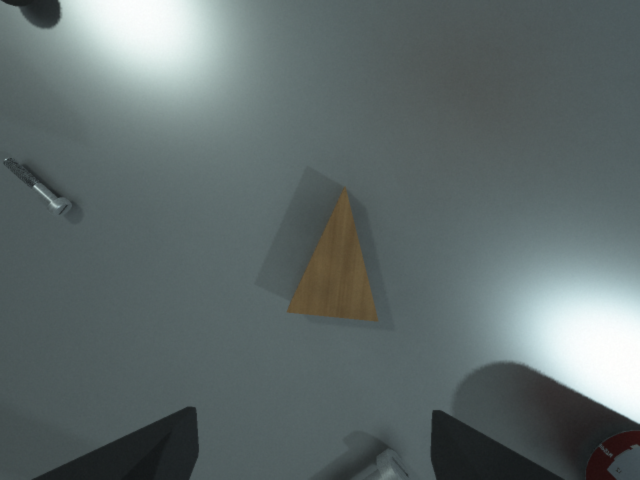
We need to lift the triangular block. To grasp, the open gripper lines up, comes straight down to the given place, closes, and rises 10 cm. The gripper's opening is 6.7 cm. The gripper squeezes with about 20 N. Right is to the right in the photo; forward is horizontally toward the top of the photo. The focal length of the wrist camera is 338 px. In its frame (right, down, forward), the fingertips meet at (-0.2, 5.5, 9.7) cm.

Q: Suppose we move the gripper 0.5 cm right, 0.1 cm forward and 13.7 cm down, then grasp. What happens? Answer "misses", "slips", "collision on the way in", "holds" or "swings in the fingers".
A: misses
